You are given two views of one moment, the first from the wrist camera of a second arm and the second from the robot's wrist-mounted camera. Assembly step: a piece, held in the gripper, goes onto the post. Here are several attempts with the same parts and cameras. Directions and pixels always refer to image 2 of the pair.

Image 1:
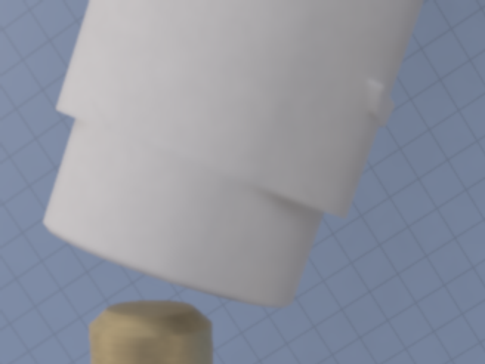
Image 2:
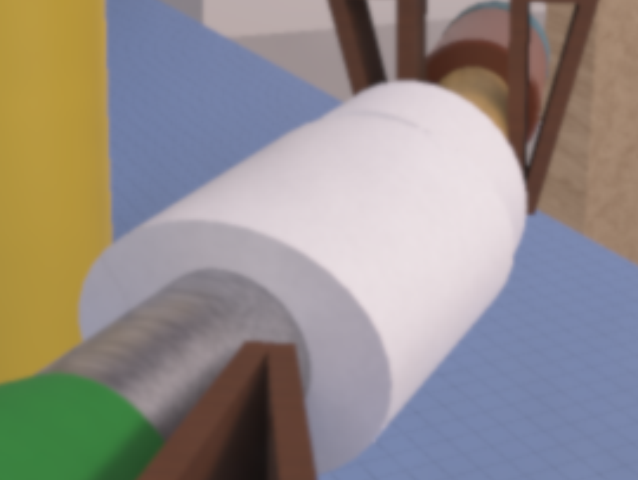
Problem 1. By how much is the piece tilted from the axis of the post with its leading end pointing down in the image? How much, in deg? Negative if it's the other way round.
-7
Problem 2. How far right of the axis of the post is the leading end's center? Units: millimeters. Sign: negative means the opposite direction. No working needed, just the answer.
-2
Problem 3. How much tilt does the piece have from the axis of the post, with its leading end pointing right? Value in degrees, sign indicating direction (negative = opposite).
18
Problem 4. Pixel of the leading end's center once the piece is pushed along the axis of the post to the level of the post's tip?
[424, 180]

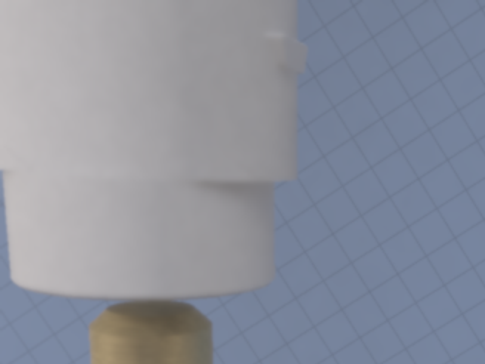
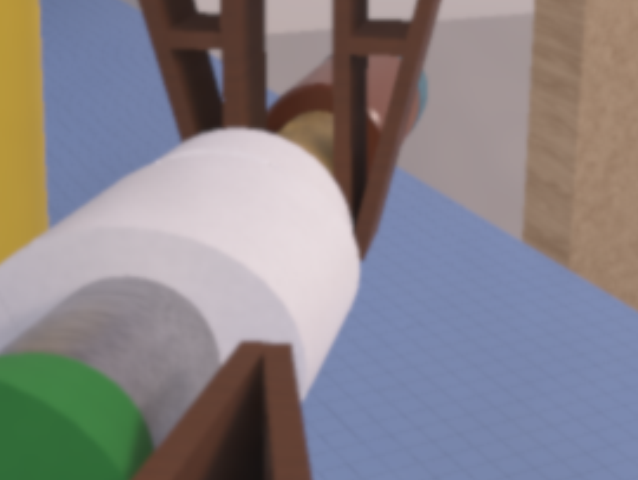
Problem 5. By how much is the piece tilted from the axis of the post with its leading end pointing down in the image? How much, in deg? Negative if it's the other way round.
0
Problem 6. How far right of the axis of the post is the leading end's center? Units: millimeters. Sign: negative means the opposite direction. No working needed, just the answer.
0
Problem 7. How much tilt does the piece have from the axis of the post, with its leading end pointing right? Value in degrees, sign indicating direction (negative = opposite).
0
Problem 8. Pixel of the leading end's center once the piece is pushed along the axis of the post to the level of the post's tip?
[249, 229]

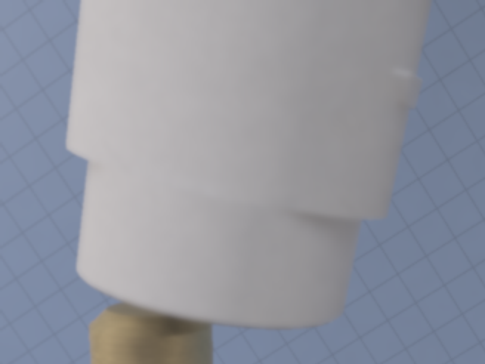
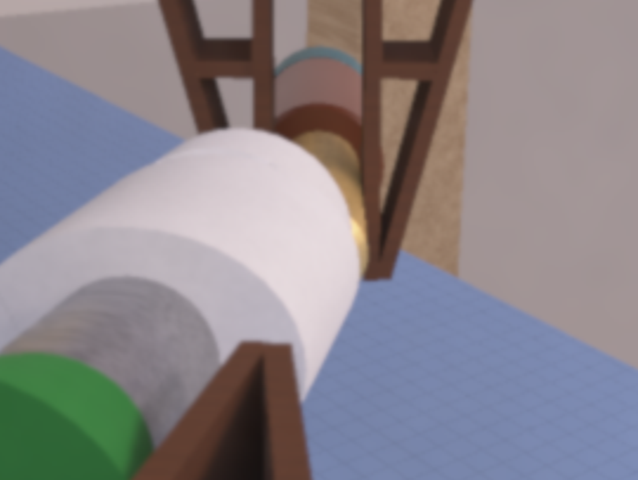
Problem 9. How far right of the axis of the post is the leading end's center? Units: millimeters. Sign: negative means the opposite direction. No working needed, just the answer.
-7
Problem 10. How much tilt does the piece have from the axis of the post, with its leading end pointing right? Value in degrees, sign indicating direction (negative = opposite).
10
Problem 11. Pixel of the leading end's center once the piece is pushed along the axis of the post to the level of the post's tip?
[244, 228]
